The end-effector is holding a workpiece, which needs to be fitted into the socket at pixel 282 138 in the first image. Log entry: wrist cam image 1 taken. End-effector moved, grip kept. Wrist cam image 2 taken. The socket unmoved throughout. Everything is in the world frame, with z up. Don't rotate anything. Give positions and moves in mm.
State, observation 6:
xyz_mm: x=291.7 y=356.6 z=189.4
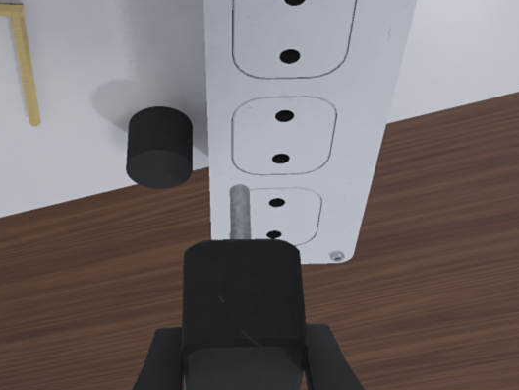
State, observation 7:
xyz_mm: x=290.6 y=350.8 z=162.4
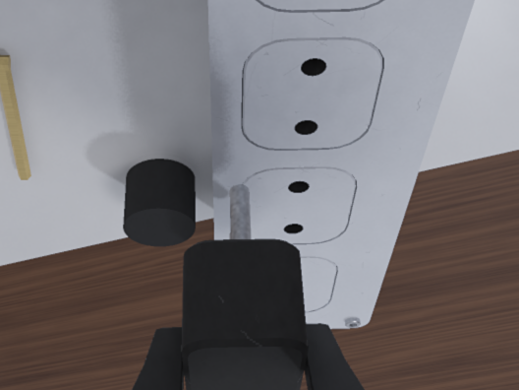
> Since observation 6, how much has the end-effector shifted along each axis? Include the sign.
x=-1.1 y=-5.8 z=-27.0
